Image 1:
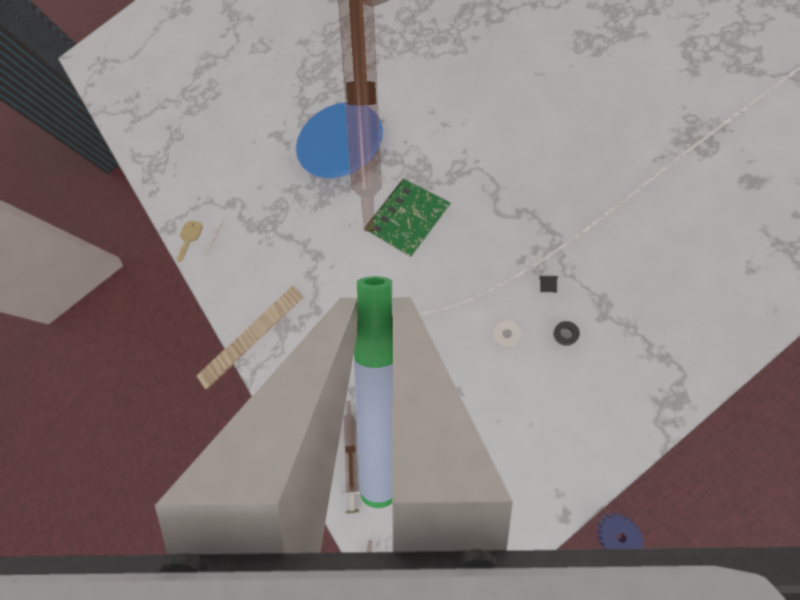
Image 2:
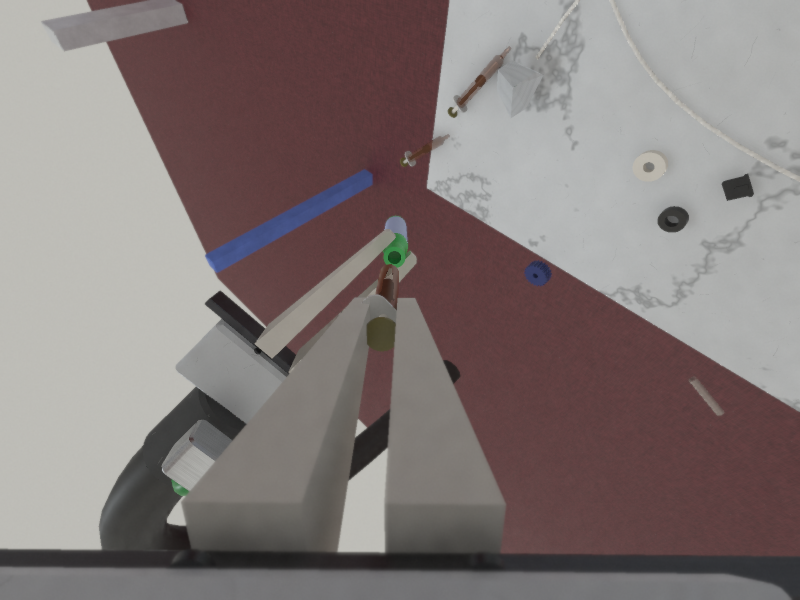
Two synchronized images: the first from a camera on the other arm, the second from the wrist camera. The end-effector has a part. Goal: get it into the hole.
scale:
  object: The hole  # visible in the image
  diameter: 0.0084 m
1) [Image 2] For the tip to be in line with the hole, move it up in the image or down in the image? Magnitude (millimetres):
0.2 mm up

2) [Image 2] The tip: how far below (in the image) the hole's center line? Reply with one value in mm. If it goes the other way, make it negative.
0.2

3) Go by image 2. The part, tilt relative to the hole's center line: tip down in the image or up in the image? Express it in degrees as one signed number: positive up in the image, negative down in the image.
-2

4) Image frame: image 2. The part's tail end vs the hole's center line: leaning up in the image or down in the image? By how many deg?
2° up
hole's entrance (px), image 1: (374, 281)
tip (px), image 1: (369, 230)
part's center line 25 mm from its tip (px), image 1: (364, 156)
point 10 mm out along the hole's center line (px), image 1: (373, 256)
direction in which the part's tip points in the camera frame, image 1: [0.03, 0.93, 0.35]
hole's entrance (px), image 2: (394, 257)
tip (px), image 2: (390, 266)
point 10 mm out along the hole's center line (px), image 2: (394, 261)
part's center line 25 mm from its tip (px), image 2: (388, 278)
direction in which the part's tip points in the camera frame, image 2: [0.01, -0.33, 0.95]
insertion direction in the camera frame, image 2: [0.00, -0.36, 0.93]
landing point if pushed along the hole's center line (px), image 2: (391, 257)
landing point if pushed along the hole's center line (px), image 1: (370, 283)
